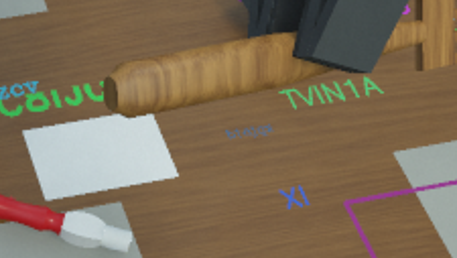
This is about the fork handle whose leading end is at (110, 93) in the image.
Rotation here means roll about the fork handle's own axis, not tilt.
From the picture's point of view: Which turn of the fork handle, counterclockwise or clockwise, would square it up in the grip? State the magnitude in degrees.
0°
